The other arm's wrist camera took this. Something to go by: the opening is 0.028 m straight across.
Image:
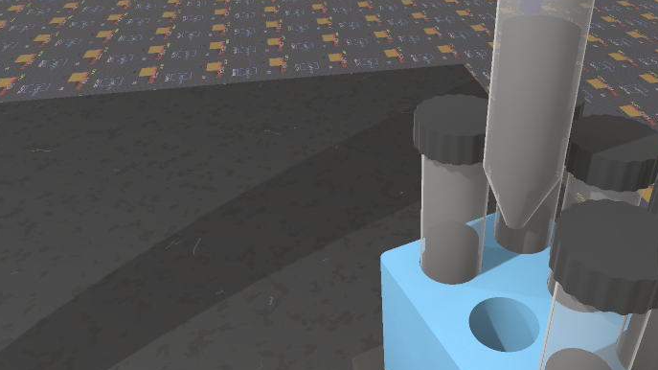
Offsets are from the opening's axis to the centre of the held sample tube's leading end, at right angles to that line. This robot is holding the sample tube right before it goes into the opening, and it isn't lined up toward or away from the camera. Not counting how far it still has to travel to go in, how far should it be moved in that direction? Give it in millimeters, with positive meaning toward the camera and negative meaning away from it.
+10.5 mm

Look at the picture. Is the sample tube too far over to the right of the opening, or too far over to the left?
left

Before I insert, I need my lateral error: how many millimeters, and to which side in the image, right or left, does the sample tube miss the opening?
1.1 mm, left

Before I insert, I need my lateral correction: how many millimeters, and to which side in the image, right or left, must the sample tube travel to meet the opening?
1.1 mm, right
